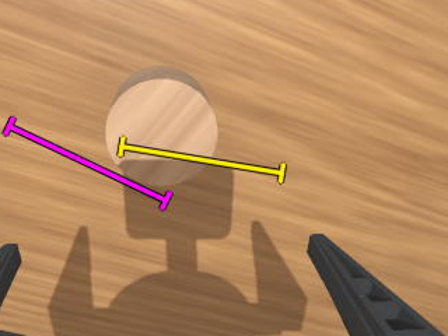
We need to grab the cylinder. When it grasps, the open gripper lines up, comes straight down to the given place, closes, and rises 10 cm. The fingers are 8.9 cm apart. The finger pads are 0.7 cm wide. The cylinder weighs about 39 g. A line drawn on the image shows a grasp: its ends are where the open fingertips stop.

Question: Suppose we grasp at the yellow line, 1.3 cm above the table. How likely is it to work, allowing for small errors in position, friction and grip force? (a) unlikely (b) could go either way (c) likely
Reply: a
